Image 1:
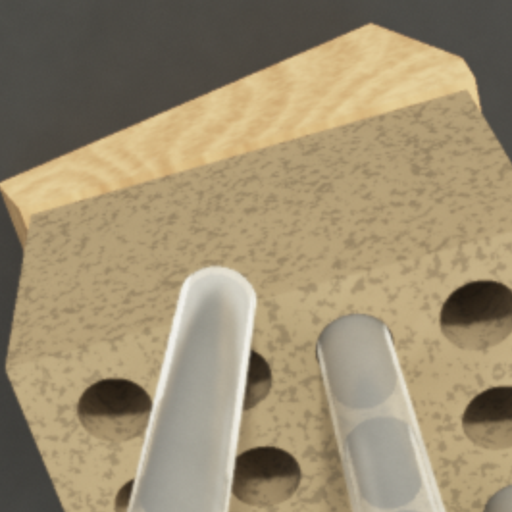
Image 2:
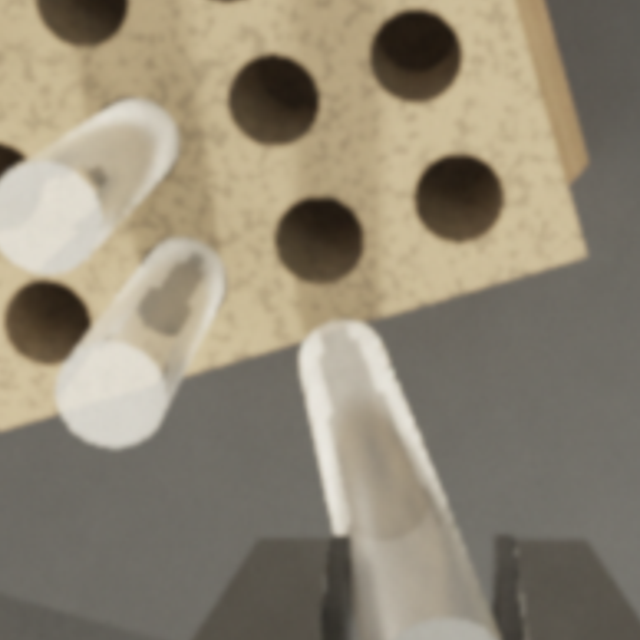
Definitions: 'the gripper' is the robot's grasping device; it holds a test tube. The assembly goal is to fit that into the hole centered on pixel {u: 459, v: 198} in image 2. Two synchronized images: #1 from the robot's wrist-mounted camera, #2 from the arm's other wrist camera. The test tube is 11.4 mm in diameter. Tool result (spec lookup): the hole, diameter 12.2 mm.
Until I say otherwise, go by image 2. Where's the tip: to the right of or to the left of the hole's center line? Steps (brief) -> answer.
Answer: Tip at [342, 359], hole at [459, 198]
Gap along the axis ≈ 2.6 mm
Pushed straight in, it lands at [343, 354]
Its miss has a component of 116.1 px left
Scale that way ≈ 7.48 px/mm
Offset = 116.1 / 7.48 = 15.5 mm
Answer: Left
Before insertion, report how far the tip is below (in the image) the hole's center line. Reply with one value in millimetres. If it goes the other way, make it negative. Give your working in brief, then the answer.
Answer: Tip at [342, 359], hole at [459, 198]
Gap along the axis ≈ 2.6 mm
Pushed straight in, it lands at [343, 354]
Its miss has a component of 156.1 px toward the bottom of the picture
Scale that way ≈ 7.29 px/mm
Offset = 156.1 / 7.29 = 21.4 mm
Answer: 21.4
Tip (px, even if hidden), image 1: [218, 298]
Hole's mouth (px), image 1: [115, 410]
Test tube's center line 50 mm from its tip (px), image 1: [181, 491]
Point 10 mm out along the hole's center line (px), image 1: [114, 445]
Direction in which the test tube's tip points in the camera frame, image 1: [0.14, -0.52, 0.84]
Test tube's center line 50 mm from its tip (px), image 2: [383, 492]
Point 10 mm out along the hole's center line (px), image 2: [460, 212]
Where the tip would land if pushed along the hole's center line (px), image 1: [217, 290]
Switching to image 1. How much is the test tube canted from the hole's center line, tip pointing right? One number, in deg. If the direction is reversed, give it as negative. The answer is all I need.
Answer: 8
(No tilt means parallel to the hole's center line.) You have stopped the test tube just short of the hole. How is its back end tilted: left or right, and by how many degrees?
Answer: Left, 8°
